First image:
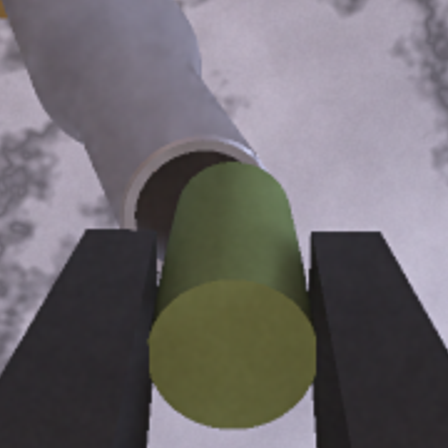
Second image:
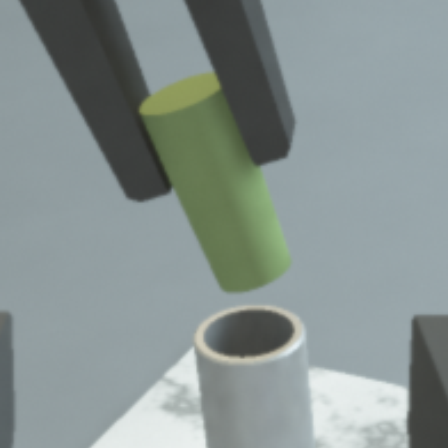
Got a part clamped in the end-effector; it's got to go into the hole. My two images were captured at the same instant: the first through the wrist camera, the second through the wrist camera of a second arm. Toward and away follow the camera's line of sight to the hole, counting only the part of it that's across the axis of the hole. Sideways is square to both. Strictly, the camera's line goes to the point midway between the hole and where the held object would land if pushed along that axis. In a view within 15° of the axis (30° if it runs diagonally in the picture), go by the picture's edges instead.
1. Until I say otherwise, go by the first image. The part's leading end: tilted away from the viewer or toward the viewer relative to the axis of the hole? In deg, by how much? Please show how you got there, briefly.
Leading end at [233, 215]
30 mm back along its center line: [232, 344]
If it were straight, that would be at [321, 356]
The difference has a component of 48.3 px toward the viewer
At about 9.23 px/mm, that's 48.3 / 9.23 = 5.2 mm
Its tail end leans asin(5.2 / 30) = 10° that way, so its leading end points away from the viewer
Answer: 10 degrees away
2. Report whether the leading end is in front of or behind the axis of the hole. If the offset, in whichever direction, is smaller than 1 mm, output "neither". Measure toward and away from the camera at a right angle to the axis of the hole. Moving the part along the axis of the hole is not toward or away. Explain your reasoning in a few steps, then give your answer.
The first image: leading end at [233, 215], hole at [198, 210]
The second image: leading end at [255, 272], hole at [248, 332]
Let g be the gap along the axis, d the offset away from the first image's camera, and s the offset to the right in the first image
s ≈ 3.0 mm
In the first image it looks 2.3 mm out along the axis: 0.48 g + 0.88 d - 0.02 s = 2.3
In the second image it looks 9.4 mm out along the axis: 0.86 g - 0.48 d + 0.18 s = 9.4
Solving: g = 9.0 mm, d = -2.3 mm
Answer: in front
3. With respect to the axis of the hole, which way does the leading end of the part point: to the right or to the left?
right
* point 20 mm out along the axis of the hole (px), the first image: [245, 292]
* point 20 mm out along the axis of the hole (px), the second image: [237, 222]
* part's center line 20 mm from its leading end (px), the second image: [211, 163]
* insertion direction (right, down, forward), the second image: [0.09, 0.90, 0.42]
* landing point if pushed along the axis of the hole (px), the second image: [260, 321]
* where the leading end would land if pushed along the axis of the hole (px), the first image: [212, 182]
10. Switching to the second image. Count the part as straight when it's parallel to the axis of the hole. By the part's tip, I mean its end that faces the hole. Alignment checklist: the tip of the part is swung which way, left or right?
right
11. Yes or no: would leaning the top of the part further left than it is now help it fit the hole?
no
